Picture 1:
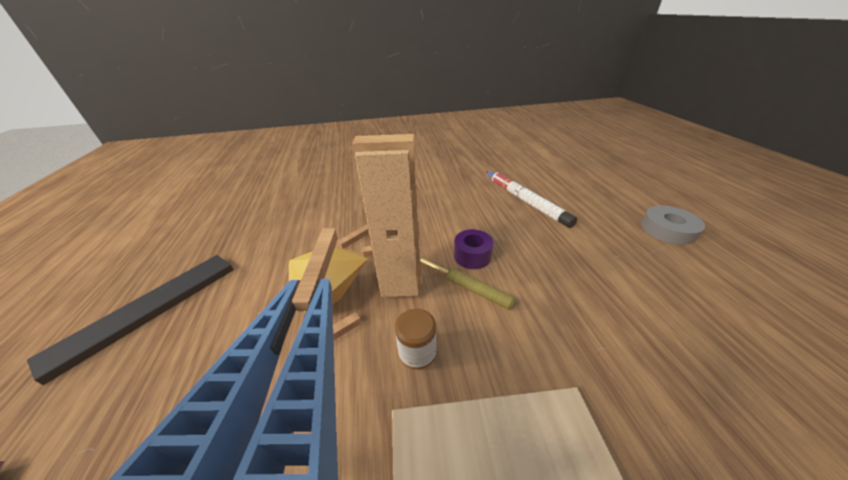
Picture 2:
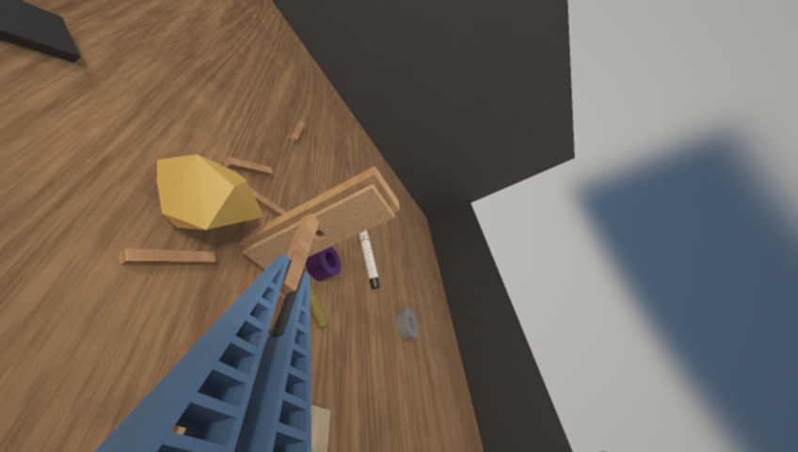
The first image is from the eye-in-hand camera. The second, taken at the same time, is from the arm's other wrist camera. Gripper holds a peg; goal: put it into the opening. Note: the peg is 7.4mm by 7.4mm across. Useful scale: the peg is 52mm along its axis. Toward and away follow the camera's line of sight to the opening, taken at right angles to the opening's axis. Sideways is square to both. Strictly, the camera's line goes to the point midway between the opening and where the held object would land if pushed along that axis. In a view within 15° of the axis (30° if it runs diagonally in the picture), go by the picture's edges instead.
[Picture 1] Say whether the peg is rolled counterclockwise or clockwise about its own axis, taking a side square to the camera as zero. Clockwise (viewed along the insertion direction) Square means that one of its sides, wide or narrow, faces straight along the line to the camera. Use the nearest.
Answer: counterclockwise
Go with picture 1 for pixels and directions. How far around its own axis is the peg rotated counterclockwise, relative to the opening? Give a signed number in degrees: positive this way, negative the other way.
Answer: 0
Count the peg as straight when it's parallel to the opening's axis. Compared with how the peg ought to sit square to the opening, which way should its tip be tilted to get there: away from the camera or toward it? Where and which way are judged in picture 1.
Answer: Away from the camera
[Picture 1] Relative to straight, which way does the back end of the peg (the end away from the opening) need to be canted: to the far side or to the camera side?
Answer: Camera side
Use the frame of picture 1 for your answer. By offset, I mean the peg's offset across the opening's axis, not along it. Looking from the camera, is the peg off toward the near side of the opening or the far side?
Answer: Near side
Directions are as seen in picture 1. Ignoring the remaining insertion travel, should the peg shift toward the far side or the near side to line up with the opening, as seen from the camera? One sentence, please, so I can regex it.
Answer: It should shift toward the far side.
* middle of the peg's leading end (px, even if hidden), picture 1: (330, 232)
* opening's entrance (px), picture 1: (392, 234)
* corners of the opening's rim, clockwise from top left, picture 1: (386, 230), (397, 230), (398, 239), (387, 239)
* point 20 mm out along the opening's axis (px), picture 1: (390, 253)
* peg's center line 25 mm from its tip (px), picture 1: (318, 263)
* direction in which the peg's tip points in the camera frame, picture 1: [0.00, -0.65, 0.76]
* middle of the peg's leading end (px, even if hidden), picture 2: (310, 219)
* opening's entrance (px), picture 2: (318, 234)
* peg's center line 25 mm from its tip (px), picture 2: (299, 248)
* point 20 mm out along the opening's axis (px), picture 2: (313, 253)
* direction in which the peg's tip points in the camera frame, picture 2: [0.00, -0.65, 0.76]
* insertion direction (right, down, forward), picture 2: [-0.04, -0.65, 0.76]
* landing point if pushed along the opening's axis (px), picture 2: (319, 192)
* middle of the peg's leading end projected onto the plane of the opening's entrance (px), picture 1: (341, 205)
